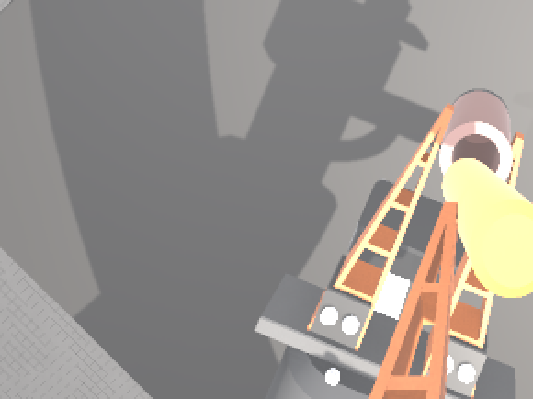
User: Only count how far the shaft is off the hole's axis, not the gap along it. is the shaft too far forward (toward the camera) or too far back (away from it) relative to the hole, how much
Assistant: too far back, 1.6 mm

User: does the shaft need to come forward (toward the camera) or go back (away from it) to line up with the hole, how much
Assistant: forward, 1.6 mm

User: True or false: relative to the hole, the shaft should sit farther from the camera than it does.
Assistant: False

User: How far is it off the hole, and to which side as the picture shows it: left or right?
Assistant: 2.1 mm to the left

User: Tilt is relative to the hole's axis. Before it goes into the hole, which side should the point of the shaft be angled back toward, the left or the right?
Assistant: It should be angled back toward the right.

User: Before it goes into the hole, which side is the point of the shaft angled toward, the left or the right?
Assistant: It's angled toward the left.

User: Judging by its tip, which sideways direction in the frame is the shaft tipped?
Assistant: Left

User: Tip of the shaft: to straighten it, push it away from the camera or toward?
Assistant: Toward

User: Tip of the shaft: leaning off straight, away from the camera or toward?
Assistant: Away

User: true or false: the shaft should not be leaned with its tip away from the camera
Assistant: true
